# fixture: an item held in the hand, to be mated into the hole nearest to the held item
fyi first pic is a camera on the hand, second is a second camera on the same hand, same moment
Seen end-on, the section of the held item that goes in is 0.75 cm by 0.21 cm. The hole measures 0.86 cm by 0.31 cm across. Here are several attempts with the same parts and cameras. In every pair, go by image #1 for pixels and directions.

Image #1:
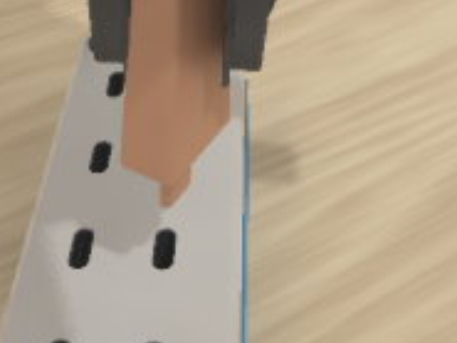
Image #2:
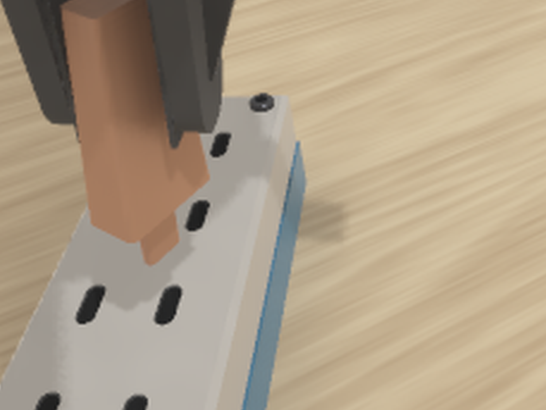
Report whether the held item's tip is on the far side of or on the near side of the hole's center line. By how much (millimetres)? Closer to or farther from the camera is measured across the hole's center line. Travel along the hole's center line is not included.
3 mm to the near side
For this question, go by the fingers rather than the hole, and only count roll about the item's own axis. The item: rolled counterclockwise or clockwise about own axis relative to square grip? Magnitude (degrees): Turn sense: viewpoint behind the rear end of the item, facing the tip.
26.8° clockwise

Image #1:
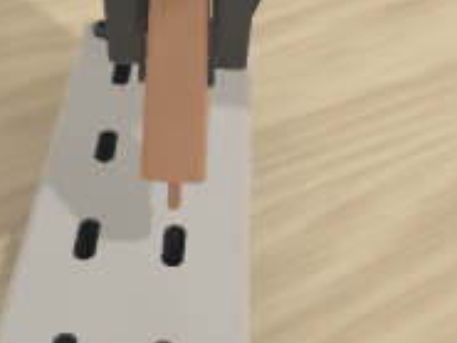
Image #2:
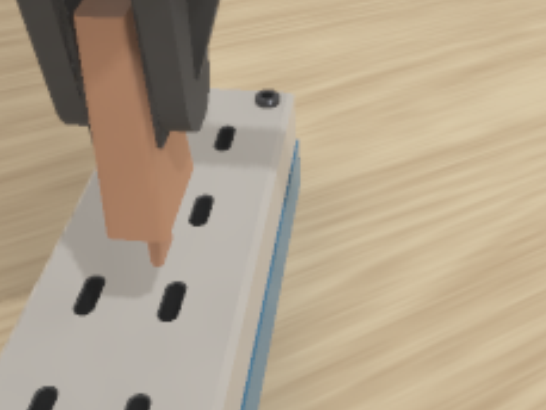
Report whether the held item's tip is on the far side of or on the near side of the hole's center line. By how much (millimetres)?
0 mm
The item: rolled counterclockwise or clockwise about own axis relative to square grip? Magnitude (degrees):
0.0°

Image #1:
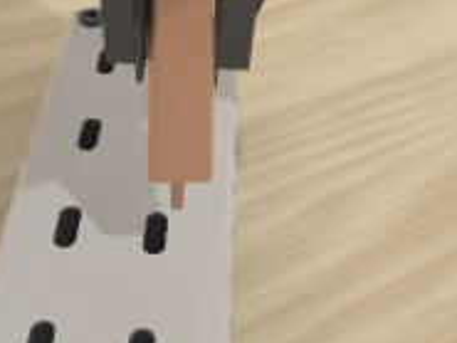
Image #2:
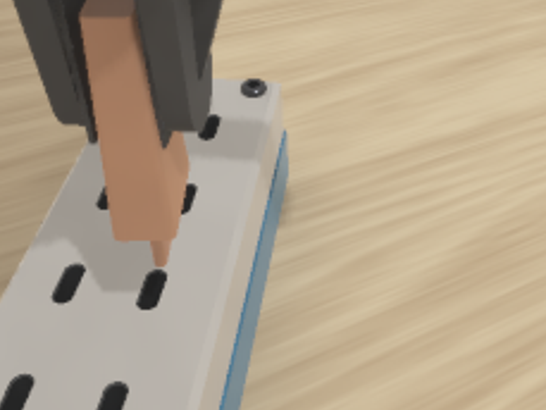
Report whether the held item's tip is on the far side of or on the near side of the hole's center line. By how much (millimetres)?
0 mm
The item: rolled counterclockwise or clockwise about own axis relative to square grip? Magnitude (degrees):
6.4° counterclockwise

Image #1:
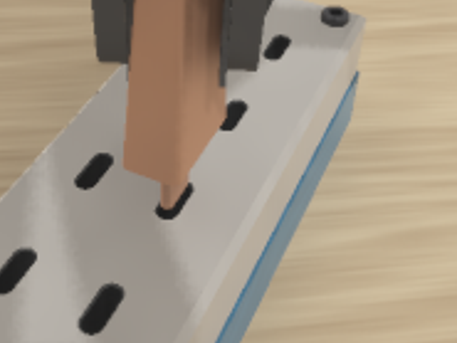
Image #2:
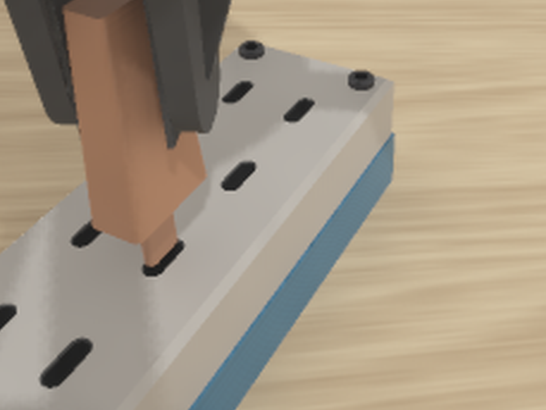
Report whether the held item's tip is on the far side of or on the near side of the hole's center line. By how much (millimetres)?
0 mm
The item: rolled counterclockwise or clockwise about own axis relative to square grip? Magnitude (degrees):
21.3° clockwise
